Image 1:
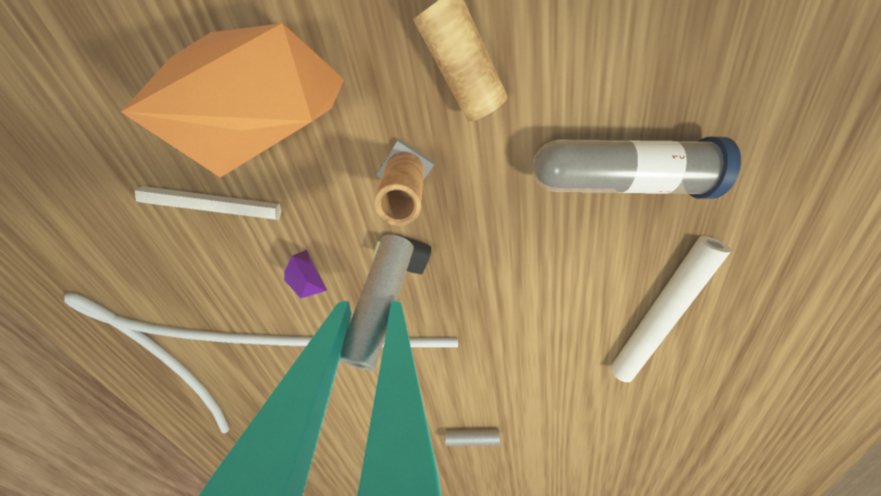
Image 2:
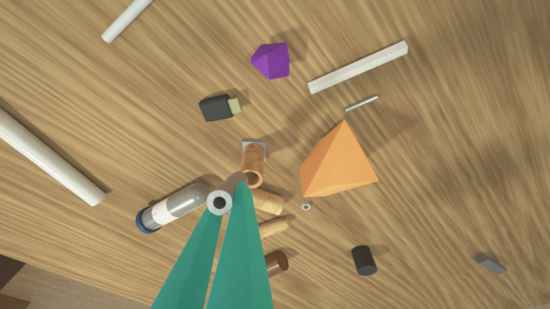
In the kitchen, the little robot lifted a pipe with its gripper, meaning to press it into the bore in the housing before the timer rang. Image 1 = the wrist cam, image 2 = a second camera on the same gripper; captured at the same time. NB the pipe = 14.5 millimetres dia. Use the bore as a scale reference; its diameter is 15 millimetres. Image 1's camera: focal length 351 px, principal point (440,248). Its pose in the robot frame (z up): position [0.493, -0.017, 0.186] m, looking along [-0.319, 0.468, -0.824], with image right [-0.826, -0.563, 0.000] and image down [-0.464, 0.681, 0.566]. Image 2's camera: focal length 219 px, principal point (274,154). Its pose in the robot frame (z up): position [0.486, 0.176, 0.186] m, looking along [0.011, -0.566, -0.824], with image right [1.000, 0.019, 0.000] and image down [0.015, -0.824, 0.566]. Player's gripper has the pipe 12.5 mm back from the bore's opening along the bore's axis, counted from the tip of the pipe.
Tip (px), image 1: (397,244)
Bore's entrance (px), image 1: (397,206)
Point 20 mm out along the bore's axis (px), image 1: (392,229)
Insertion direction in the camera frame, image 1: [0.00, -0.57, 0.82]
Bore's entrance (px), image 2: (250,179)
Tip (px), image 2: (239,180)
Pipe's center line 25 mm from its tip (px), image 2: (231,189)
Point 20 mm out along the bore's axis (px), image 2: (248,196)
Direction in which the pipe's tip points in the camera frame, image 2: [0.04, -0.11, 0.99]
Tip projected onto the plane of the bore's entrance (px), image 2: (241,170)
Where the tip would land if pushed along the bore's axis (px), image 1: (400,229)
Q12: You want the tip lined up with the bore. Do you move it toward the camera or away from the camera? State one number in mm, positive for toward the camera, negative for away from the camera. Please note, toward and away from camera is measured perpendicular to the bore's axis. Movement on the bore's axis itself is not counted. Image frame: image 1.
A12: 11
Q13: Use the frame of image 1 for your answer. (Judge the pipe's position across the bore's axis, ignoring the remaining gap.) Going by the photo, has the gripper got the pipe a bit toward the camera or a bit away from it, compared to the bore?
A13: A bit away from the camera, 11 mm.
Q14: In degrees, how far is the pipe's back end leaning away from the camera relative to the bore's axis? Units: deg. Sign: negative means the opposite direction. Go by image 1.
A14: 28
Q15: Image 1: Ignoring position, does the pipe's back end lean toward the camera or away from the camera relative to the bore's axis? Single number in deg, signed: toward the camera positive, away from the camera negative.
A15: -28
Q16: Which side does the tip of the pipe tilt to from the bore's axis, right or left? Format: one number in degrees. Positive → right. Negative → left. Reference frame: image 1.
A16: 7
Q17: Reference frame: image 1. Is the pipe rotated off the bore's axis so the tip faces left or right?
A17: Right
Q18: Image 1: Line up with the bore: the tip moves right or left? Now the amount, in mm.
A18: Left, 3 mm
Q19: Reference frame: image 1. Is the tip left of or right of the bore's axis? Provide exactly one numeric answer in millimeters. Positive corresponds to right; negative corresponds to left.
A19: 3
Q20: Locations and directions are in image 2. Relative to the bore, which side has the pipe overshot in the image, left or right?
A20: Left
